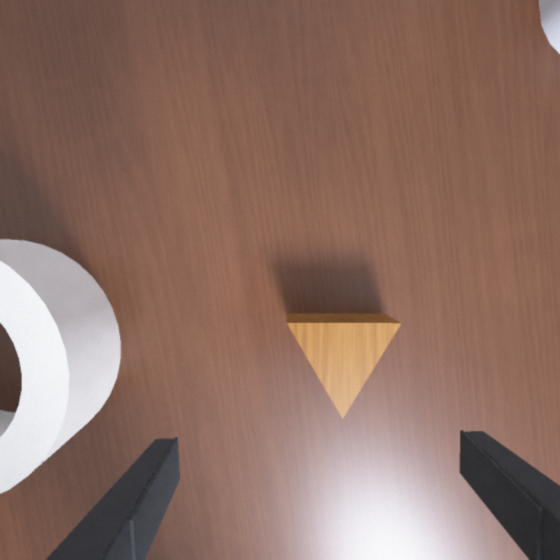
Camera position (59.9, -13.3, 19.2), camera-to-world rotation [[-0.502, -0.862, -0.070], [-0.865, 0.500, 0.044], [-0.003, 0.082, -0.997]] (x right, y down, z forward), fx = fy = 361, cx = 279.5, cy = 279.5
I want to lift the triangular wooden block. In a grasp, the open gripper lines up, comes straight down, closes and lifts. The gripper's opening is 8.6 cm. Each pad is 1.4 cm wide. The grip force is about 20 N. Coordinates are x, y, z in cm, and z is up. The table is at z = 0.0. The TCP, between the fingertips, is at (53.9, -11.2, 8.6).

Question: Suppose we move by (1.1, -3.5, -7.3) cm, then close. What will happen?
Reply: It's held firmly, and lifts cleanly.

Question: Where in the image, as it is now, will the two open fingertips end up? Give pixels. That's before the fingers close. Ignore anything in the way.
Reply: (267, 323) and (439, 318)

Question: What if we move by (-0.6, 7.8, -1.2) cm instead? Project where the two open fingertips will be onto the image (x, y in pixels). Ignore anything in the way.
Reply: (9, 558) and (253, 553)

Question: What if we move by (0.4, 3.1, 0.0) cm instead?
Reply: (87, 495) and (364, 489)

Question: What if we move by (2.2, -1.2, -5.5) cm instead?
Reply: (210, 335) and (400, 330)
